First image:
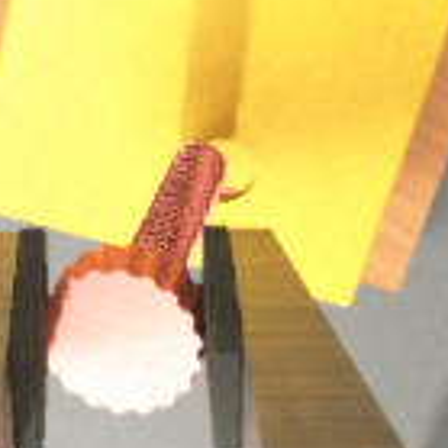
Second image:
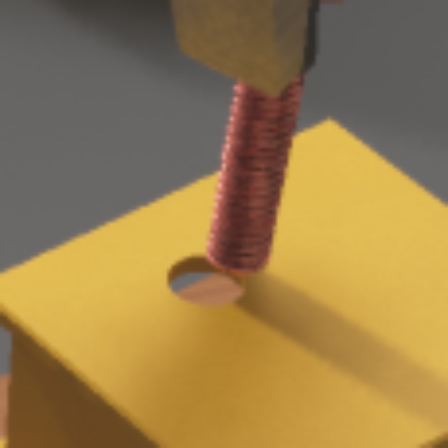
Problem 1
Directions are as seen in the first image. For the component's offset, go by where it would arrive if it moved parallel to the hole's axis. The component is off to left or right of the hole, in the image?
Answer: Left
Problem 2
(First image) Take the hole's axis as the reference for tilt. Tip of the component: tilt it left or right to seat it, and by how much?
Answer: Left by 7°
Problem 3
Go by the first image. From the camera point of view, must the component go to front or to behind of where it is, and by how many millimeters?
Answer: To behind, 1.3 mm
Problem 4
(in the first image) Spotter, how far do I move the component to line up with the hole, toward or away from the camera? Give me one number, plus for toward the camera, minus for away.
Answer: -1.3 mm
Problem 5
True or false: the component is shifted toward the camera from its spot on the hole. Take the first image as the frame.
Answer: True
